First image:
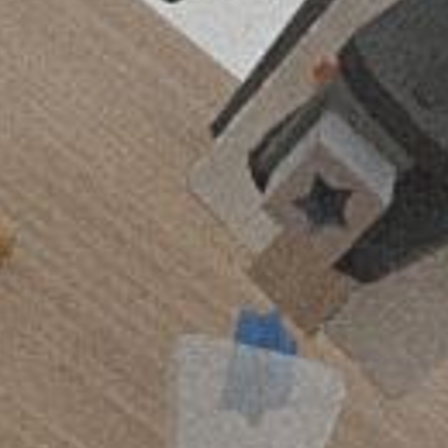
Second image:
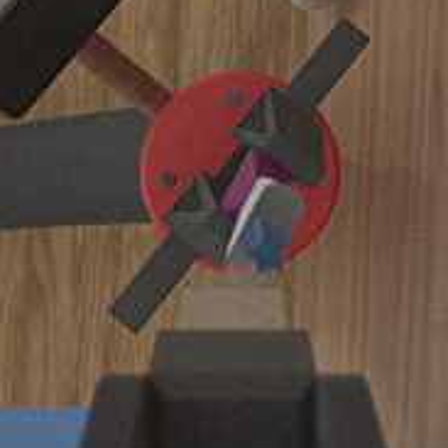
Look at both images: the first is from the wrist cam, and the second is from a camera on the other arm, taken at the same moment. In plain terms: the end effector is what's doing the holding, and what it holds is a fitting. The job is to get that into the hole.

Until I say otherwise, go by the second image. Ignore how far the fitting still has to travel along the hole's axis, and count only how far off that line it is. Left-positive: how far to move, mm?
4.7 mm

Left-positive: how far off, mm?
-4.7 mm

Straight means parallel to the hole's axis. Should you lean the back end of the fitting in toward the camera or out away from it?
toward

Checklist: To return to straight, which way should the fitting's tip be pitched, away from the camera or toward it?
The tip should be pitched 3° away from the camera.
